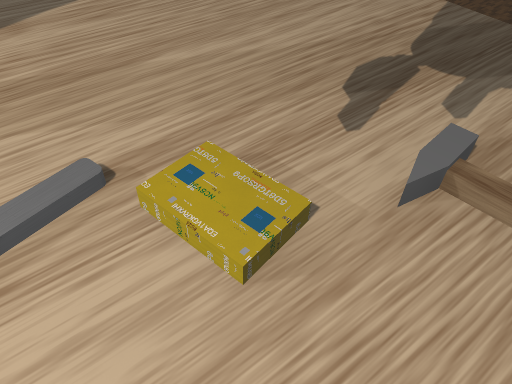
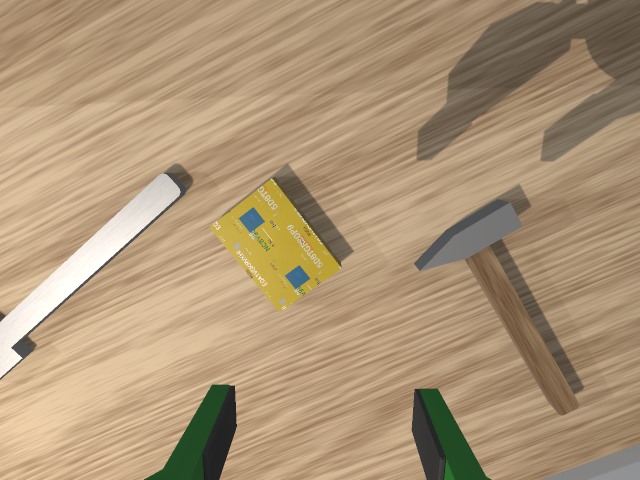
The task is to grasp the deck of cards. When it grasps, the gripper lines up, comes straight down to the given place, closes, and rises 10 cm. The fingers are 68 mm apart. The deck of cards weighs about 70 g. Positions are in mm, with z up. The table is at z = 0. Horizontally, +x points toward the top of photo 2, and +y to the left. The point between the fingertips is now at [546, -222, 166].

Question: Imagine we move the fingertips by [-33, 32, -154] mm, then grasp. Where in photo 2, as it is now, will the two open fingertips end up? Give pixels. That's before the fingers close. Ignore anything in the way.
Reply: [243, 316] and [328, 318]

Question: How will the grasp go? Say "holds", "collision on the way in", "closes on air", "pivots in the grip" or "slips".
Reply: slips
